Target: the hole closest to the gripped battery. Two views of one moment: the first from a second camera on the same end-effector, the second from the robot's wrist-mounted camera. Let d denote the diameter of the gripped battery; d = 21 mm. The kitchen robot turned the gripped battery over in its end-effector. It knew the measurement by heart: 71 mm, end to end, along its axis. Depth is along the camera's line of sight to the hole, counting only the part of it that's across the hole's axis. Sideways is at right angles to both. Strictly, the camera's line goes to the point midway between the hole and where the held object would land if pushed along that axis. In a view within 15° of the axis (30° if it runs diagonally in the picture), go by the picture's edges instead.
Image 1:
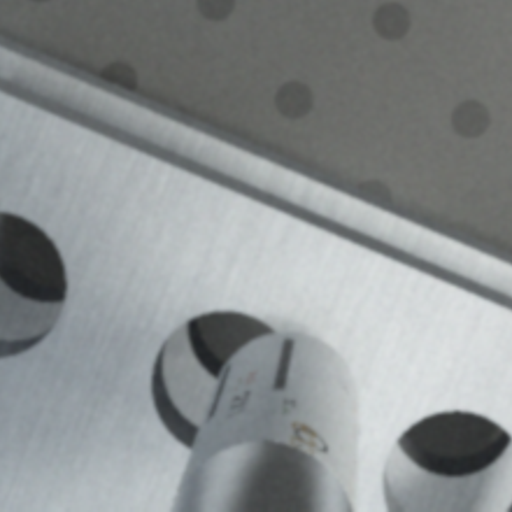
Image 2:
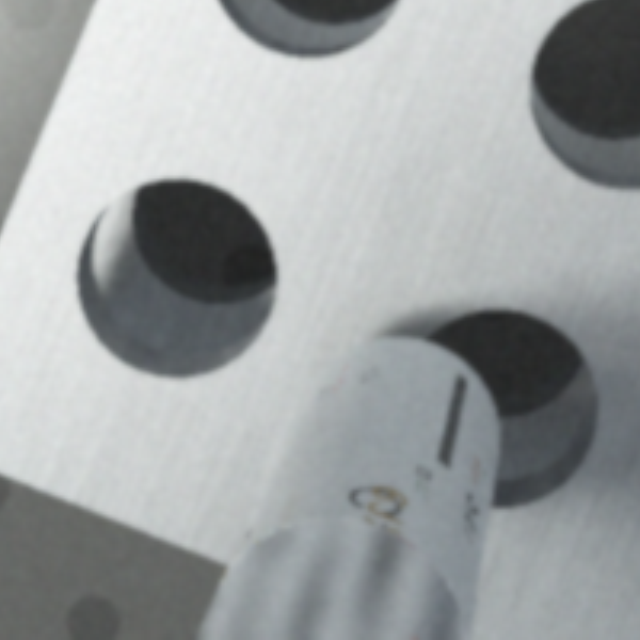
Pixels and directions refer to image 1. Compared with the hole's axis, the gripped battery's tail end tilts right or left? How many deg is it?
3° right

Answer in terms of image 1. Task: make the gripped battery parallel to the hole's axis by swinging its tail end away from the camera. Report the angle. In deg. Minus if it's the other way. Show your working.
If it were straight, the gripped battery would be seen about 27° from end-on
It's seen about 23° from end-on
Its tail end leans 27 - 23 = 4° closer to the camera, so its tip points farther from the camera
Answer: 4
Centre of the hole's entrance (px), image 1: (224, 384)
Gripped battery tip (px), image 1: (285, 405)
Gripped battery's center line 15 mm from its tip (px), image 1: (276, 456)
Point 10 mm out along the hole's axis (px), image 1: (209, 417)
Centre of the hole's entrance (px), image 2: (497, 408)
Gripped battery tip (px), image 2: (399, 434)
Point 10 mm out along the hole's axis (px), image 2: (496, 452)
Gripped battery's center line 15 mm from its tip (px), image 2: (375, 515)
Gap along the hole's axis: 6.1 mm
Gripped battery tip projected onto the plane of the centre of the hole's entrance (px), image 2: (404, 408)
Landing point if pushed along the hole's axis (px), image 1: (292, 385)

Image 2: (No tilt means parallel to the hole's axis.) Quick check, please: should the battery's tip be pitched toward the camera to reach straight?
No
